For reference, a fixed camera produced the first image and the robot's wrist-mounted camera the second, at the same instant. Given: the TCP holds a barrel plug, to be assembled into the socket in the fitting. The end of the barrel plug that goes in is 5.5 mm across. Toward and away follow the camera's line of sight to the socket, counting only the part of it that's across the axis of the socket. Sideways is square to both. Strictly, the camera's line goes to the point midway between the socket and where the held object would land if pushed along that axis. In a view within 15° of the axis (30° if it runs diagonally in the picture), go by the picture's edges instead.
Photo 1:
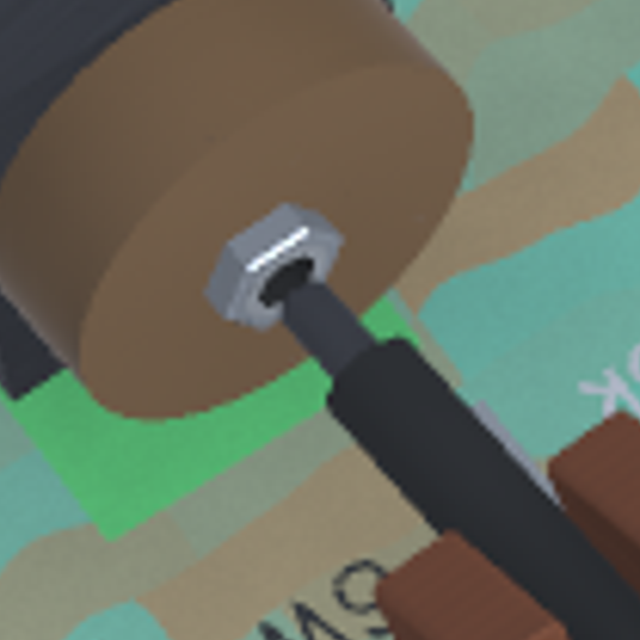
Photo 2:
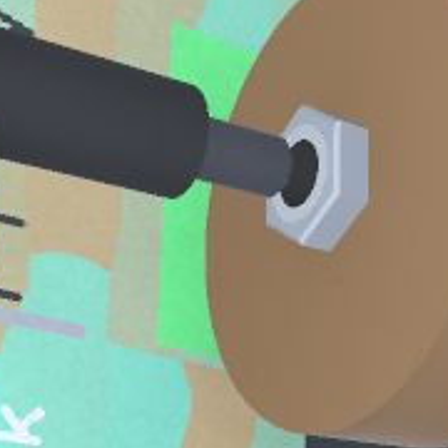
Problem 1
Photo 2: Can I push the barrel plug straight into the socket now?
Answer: Yes. It's lined up and straight, so push it straight in.
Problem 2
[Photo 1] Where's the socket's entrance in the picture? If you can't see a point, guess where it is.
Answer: [286, 281]
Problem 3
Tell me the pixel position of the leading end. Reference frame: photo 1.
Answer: [298, 297]
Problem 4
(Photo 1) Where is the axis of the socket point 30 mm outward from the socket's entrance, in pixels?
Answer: [481, 501]
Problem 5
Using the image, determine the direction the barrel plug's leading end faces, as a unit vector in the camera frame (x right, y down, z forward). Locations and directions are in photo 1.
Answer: [-0.66, -0.64, 0.39]
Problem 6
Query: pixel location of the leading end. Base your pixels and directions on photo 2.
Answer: [280, 168]
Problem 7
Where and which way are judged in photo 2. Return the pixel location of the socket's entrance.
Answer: [298, 173]
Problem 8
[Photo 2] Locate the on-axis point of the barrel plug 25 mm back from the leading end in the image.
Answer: [32, 102]
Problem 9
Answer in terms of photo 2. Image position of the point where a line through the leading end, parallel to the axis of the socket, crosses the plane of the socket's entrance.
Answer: [297, 173]
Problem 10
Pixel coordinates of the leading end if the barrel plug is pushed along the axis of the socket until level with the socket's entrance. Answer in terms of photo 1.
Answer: [286, 282]
